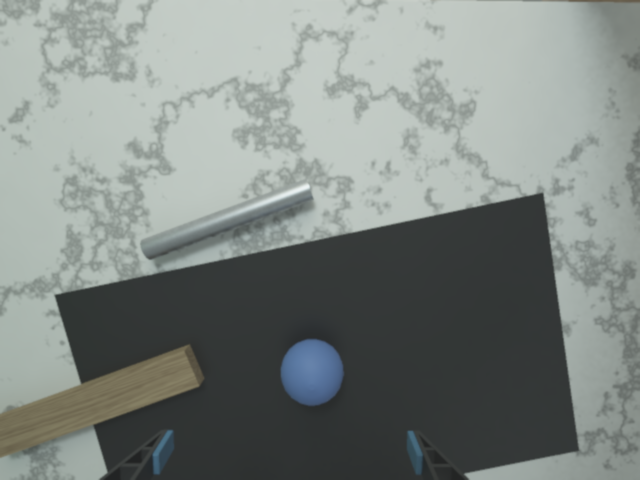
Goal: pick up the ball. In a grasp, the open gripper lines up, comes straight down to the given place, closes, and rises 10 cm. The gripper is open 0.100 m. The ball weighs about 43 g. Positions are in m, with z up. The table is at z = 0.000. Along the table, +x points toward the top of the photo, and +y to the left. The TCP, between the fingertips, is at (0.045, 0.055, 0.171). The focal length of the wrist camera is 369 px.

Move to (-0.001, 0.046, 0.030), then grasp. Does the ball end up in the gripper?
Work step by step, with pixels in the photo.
Open fingertips: (253, 379) and (374, 380)
Their height above the table: 0.030 m
Way in: clear.
The fingers overlap it by 0.022 m from their tips.
Width at the pads: 0.050 m
Once gripped, the pads press on it about 10° from head-on.
Weight: about 43 g
Center of mass: (312, 371), 0.005 m horizontally from the middle of where it's gripped
The pads can hold that.
Answer: Yes

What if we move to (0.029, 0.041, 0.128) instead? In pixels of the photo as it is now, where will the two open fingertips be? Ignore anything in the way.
(229, 415) and (411, 416)

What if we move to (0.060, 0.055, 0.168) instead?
(175, 401) and (406, 402)

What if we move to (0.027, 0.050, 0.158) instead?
(196, 457) and (409, 457)

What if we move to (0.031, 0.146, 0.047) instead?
(117, 351) and (248, 352)

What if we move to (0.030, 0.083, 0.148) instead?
(135, 437) and (338, 438)

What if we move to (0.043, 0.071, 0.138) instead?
(168, 400) and (360, 401)

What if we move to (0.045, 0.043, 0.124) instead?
(228, 384) and (408, 385)

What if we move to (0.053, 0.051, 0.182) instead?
(172, 438) and (424, 439)
